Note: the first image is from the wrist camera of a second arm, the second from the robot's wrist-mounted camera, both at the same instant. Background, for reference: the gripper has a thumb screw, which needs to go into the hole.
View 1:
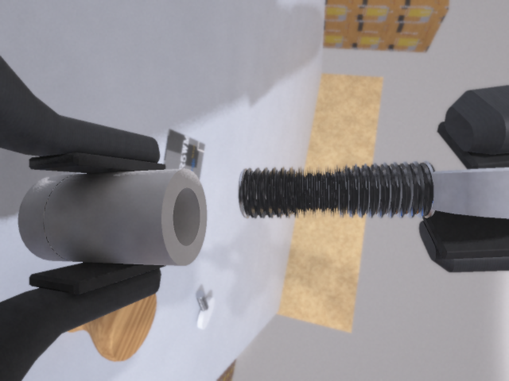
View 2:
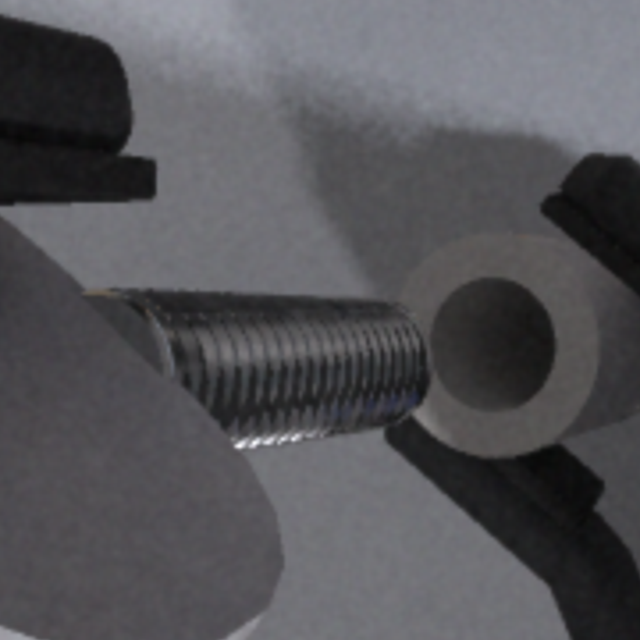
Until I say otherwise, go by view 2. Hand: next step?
Move the thumb screw 4.2 mm closer to the camera. Then push it straight in.
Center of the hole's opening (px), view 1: (187, 216)
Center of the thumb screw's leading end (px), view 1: (244, 193)
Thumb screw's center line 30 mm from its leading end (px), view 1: (463, 188)
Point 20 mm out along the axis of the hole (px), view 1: (322, 215)
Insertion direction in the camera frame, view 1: [-0.97, 0.03, 0.25]
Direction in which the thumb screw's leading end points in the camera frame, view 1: [-0.98, 0.02, 0.21]
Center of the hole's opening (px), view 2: (491, 344)
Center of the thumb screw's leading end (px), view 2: (377, 363)
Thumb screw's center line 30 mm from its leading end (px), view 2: (20, 384)
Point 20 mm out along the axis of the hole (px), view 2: (348, 360)
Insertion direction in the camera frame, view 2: [0.34, 0.03, 0.94]
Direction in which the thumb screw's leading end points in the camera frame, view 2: [0.36, 0.05, 0.93]
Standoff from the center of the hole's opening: 8.3 mm
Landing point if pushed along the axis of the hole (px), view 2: (433, 356)
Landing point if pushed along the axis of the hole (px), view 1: (194, 194)
